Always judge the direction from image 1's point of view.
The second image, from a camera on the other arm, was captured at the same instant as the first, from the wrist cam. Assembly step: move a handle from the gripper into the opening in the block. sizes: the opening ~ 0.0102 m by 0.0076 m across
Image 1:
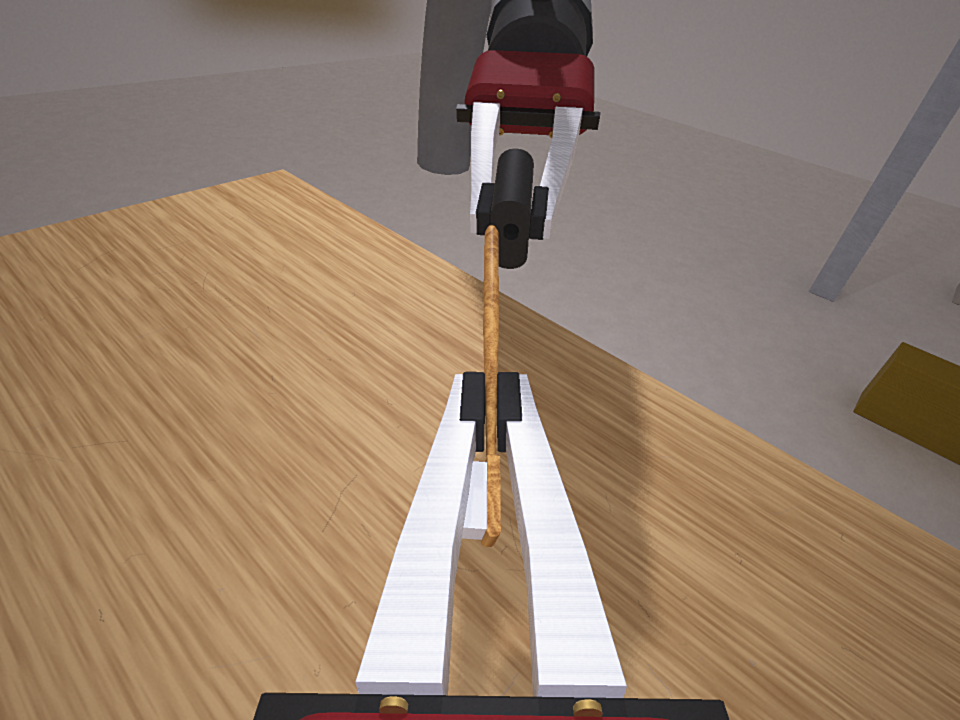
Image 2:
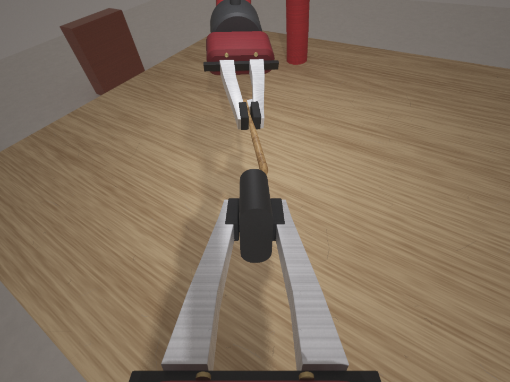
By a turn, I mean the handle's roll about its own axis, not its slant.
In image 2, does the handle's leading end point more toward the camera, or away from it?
toward
